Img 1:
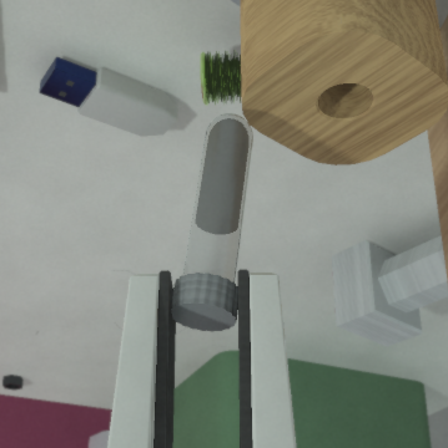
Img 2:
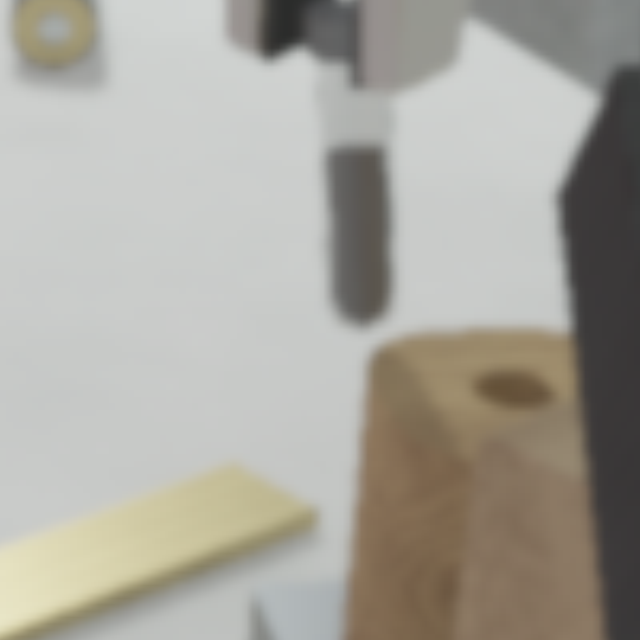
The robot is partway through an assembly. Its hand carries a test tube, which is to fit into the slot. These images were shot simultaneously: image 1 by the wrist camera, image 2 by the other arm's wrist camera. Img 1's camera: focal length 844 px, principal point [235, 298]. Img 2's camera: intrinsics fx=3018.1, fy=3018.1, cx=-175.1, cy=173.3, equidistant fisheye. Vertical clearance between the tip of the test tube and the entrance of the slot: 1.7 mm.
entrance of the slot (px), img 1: [345, 102]
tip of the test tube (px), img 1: [231, 118]
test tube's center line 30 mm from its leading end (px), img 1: [210, 269]
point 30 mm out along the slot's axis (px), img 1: [358, 253]
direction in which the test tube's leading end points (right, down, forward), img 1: [0.11, -0.90, 0.43]
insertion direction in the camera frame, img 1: [-0.01, -0.90, 0.44]
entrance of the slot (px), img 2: [515, 388]
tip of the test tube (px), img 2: [363, 329]
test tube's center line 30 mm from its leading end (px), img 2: [353, 81]
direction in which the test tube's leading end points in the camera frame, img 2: [0.09, 0.95, 0.31]
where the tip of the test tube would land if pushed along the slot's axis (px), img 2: [362, 342]
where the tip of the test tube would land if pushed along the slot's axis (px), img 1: [231, 111]

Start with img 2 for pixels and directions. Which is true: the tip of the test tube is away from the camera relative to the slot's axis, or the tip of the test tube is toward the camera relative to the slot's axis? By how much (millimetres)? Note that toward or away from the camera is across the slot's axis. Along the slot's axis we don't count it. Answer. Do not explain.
away, 8.3 mm

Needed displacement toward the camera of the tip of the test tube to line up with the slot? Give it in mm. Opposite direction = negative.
+8.3

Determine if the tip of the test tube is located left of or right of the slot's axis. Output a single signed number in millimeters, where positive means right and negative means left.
-18.2

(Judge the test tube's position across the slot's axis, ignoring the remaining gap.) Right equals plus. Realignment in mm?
18.2 mm

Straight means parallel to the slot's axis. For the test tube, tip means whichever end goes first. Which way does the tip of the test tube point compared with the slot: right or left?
Right

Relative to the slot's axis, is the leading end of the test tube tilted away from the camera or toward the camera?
toward

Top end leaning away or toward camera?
away
